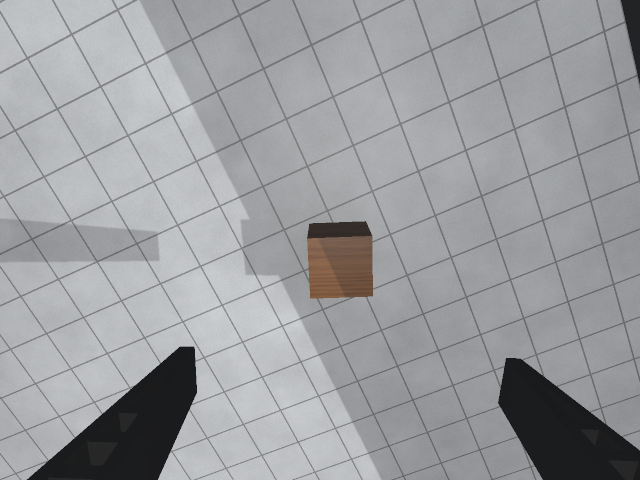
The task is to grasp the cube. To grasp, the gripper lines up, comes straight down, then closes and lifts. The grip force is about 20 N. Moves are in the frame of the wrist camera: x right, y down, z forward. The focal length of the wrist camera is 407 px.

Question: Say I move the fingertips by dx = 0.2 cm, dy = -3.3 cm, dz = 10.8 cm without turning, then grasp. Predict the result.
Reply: It's held firmly, and lifts cleanly.

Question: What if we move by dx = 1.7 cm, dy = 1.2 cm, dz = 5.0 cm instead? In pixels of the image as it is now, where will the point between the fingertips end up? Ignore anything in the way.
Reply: [380, 363]

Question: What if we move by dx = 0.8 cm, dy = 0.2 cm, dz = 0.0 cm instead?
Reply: [374, 381]

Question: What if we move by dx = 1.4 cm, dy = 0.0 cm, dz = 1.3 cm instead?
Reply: [389, 362]

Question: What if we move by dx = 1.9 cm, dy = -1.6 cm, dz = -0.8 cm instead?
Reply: [420, 329]

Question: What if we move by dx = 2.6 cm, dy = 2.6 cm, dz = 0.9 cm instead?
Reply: [428, 446]

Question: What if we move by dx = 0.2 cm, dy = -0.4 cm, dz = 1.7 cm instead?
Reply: [352, 345]

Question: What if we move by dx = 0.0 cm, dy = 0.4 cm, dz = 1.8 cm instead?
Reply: [345, 368]

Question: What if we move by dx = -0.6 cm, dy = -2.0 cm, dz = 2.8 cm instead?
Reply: [328, 296]
